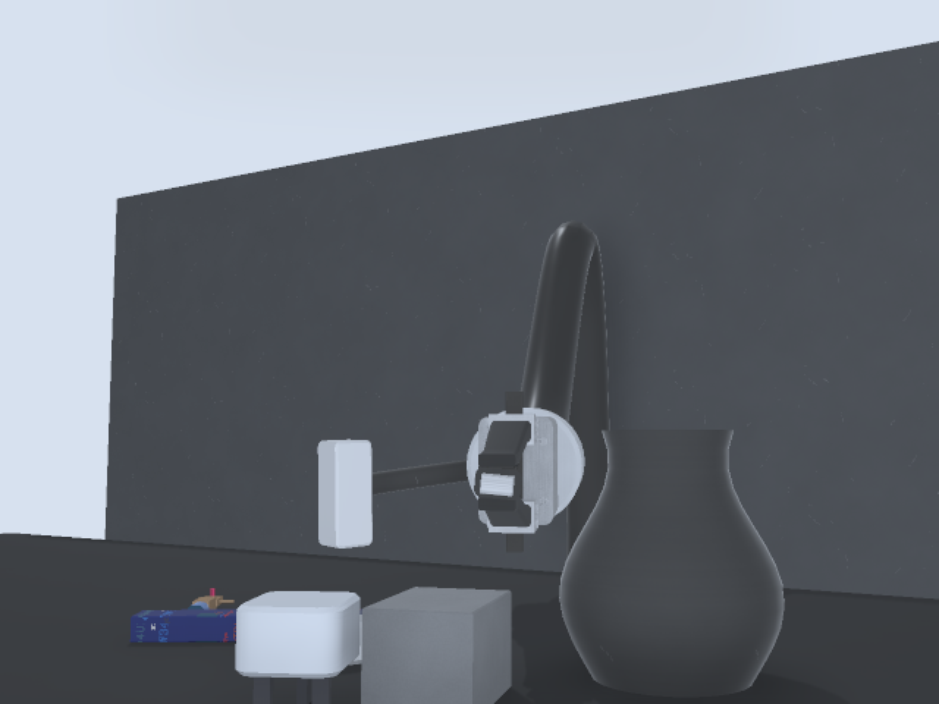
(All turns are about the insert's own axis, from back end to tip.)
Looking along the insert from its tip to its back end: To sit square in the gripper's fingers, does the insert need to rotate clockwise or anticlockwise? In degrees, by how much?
6 degrees anticlockwise
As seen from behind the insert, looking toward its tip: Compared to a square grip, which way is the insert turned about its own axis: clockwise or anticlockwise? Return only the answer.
anticlockwise
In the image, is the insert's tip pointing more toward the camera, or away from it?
toward
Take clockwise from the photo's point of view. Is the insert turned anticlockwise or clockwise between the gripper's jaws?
clockwise
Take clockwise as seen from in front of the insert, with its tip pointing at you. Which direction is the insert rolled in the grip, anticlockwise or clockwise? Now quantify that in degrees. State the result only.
6 degrees clockwise
